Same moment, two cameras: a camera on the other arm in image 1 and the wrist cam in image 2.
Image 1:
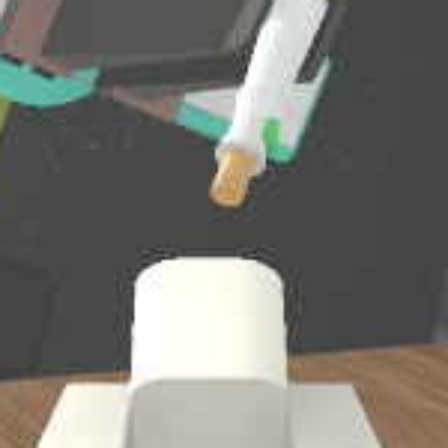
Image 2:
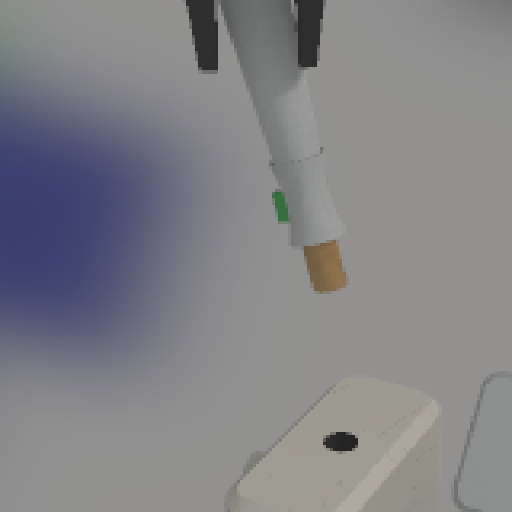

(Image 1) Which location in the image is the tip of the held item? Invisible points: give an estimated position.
(225, 196)

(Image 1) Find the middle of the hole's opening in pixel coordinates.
(205, 339)

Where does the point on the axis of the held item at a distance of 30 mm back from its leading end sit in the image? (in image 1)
(283, 42)

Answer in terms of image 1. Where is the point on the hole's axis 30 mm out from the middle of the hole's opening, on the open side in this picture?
(205, 158)

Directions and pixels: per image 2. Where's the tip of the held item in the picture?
(330, 287)

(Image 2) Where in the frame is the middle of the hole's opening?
(341, 442)

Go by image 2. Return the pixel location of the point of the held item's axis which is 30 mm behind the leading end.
(269, 56)

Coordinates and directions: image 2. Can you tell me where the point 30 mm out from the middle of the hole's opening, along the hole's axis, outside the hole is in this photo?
(338, 232)

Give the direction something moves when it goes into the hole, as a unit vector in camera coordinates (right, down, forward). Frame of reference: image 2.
[0.03, 0.91, 0.42]

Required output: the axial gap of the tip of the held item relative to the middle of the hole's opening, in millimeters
20 mm

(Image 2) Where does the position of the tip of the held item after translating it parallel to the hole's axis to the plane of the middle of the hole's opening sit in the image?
(333, 425)

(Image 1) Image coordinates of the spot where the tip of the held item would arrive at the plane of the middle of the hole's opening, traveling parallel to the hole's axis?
(227, 325)

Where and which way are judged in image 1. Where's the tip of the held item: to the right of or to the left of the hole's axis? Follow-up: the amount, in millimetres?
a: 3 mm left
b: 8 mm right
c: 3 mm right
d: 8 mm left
c

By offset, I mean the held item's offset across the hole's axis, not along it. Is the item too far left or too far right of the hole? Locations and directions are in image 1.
right

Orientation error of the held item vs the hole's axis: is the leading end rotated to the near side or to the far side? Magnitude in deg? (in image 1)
Far side, 4°

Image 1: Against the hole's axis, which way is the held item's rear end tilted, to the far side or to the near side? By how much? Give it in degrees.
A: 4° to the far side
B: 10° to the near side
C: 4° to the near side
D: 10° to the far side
C

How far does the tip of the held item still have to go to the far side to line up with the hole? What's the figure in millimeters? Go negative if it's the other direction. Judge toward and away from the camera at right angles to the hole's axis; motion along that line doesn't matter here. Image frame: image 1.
3

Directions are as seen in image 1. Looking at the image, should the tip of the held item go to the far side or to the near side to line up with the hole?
Far side

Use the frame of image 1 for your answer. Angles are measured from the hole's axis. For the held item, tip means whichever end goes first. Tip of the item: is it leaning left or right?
Left.

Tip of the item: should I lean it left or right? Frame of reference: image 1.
Right.
